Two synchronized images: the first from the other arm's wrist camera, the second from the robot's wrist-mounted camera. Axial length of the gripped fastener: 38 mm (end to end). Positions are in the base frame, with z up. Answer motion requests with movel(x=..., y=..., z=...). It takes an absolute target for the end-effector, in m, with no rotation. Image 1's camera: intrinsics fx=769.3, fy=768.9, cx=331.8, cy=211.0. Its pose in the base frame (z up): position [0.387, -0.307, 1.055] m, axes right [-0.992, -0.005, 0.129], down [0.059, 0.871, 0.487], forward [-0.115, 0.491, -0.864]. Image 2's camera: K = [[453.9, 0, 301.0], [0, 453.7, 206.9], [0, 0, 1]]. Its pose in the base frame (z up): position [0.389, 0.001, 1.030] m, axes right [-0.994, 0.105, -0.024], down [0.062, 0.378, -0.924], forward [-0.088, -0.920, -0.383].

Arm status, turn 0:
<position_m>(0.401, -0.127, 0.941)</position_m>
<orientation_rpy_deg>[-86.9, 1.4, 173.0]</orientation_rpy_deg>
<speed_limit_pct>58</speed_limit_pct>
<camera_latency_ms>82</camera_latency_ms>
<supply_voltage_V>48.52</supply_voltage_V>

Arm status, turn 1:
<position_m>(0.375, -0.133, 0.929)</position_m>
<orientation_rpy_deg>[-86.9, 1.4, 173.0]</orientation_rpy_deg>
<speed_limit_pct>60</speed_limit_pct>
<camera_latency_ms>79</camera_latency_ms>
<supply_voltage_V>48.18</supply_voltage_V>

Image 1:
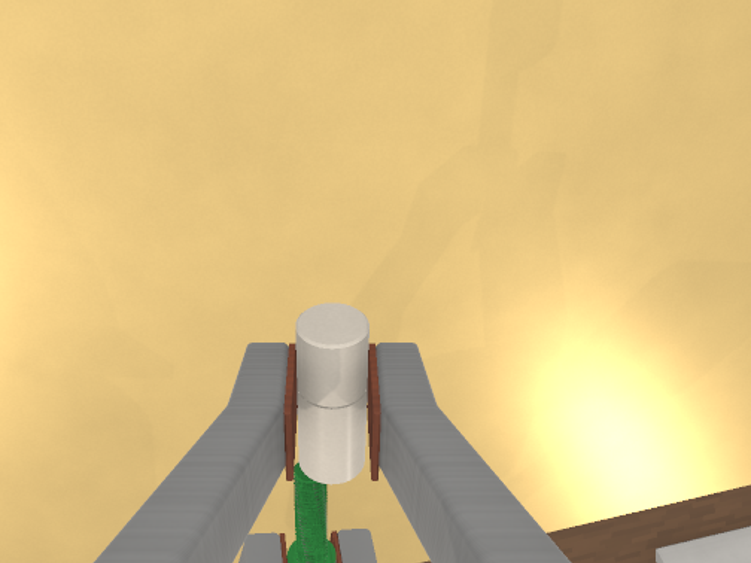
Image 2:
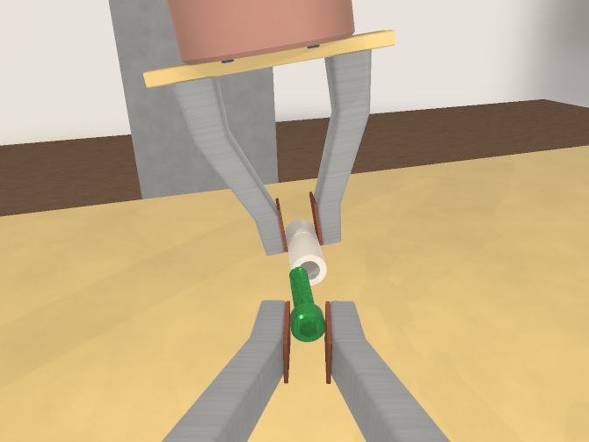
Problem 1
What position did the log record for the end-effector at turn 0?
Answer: (0.401, -0.127, 0.941)
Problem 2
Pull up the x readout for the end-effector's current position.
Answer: 0.375
